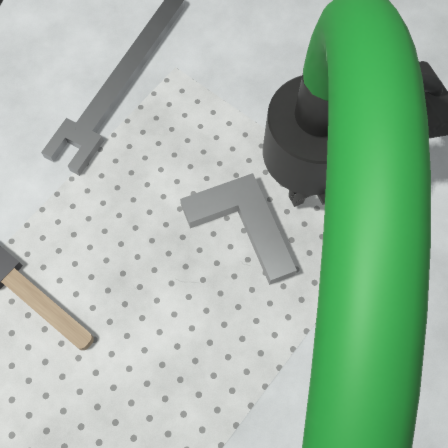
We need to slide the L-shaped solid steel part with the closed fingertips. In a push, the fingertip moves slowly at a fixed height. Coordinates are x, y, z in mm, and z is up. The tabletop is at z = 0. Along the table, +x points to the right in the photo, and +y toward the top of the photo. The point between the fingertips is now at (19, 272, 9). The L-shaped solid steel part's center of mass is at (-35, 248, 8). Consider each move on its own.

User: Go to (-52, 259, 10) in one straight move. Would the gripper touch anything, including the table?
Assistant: Yes

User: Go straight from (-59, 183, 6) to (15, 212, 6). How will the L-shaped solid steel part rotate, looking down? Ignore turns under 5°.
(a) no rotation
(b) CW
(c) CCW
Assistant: c

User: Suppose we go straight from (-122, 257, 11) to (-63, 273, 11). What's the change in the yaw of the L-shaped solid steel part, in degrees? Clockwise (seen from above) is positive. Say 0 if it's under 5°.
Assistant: 15
